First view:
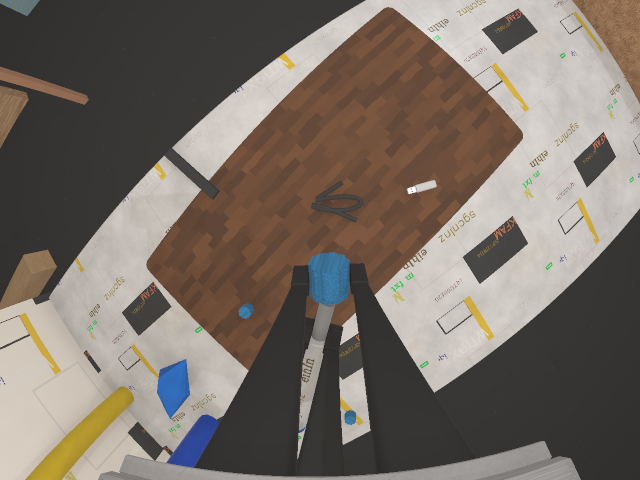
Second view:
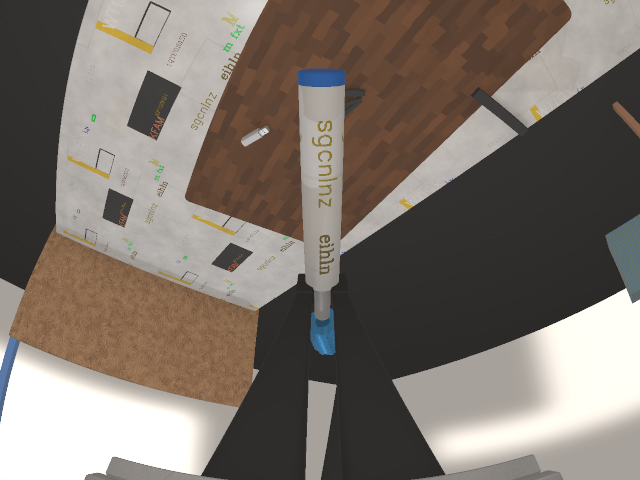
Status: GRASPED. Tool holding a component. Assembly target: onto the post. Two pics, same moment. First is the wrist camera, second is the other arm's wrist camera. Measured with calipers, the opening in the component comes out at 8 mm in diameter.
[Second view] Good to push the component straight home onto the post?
Not yet. Tilt the component's rear end 14° left and 2° away from the camera, pivoting on its leading end. Then guide it straight on.
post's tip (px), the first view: (327, 301)
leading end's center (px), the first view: (329, 293)
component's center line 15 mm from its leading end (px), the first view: (329, 266)
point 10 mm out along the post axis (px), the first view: (332, 285)
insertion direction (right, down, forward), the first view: [-0.20, 0.88, 0.44]
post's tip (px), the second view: (322, 314)
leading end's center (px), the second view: (322, 321)
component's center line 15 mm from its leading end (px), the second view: (328, 339)
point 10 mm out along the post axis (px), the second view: (322, 327)
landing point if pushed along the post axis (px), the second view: (322, 314)
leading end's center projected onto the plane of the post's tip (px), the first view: (327, 301)
